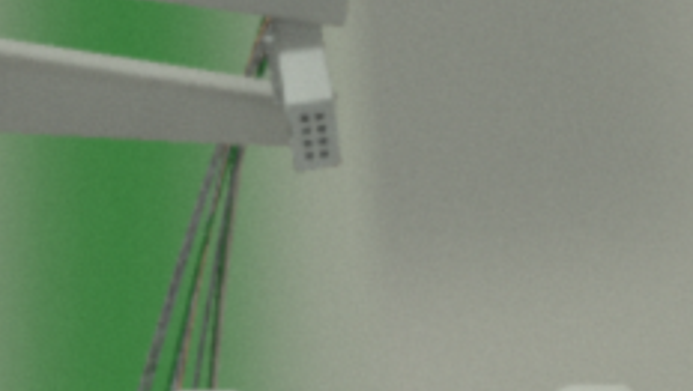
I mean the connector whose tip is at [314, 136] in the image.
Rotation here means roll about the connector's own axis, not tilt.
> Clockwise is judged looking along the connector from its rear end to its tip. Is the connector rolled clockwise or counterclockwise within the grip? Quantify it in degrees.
Clockwise, 12°
